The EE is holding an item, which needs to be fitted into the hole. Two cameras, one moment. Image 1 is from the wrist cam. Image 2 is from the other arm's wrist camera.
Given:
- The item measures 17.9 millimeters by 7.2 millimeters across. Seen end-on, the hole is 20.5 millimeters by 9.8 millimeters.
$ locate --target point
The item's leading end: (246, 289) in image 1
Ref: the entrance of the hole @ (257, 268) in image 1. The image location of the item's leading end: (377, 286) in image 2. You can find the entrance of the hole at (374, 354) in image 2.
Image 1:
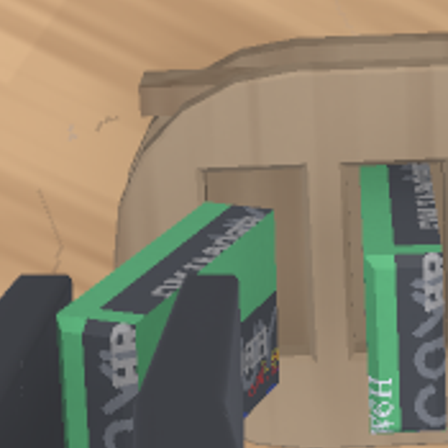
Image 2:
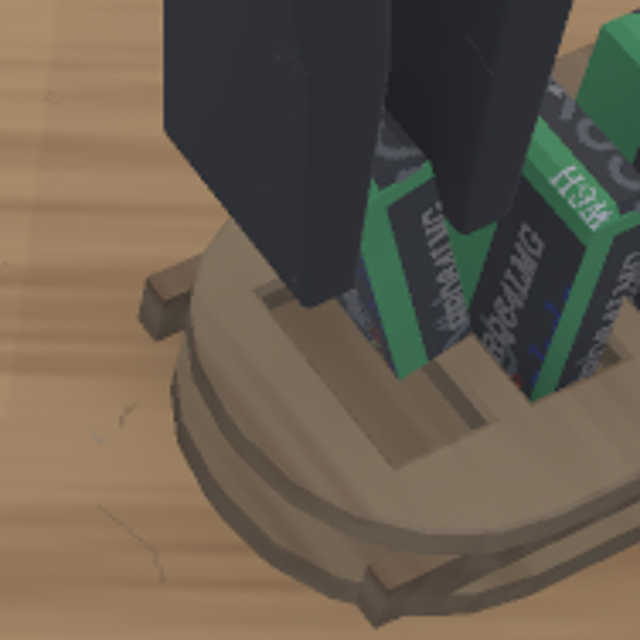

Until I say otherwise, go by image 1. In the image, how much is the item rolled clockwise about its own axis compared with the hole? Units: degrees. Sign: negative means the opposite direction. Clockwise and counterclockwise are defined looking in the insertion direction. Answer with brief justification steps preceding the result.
Across its leading end, its midline runs from (243, 212) to (249, 364)
Matched to the hole, that would run from (242, 211) to (250, 364)
So it's rolled about 1° clockwise
So: 1
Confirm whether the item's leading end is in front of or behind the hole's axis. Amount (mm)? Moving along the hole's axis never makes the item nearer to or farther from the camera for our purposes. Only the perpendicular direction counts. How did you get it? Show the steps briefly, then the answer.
Image 1: leading end at (246, 289), hole at (257, 268)
Image 2: leading end at (377, 286), hole at (374, 354)
Let g be the gap along the axis, d the offset away from image 1's camera, and s the offset to the right in image 1
s ≈ -0.9 mm
In image 1 it looks 2.1 mm out along the axis: 0.37 g + 0.93 d + 0.01 s = 2.1
In image 2 it looks 5.6 mm out along the axis: 0.62 g - 0.6 d + 0.5 s = 5.6
Solving: g = 8.6 mm, d = -1.2 mm
So: In front, 1.2 mm
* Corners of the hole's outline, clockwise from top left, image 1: (203, 174), (300, 170), (310, 358), (215, 362)
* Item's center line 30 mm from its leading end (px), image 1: (103, 417)
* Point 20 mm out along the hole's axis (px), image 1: (249, 348)
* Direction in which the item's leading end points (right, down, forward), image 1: [0.29, -0.28, 0.91]
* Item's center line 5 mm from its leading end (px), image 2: (369, 259)
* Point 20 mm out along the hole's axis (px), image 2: (419, 209)
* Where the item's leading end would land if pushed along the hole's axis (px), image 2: (359, 347)
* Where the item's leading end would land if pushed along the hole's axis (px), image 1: (250, 256)
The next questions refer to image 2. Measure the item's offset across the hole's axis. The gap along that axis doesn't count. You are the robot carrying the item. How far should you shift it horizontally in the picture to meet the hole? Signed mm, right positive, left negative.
+1.4 mm
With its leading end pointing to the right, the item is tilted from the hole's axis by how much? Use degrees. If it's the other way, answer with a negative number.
15
